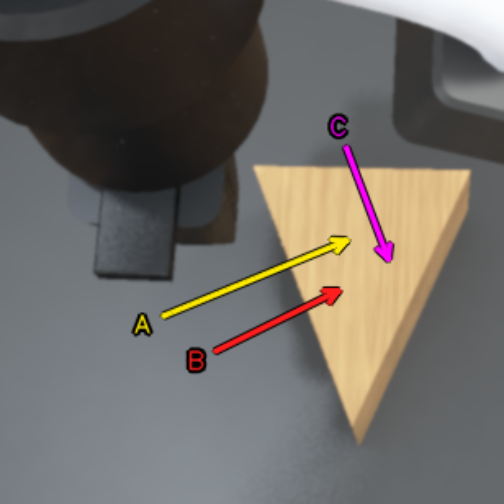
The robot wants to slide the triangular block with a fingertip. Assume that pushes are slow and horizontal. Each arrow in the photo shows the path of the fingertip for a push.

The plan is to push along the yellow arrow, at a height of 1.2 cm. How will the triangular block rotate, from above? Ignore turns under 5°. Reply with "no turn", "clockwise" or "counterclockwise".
clockwise
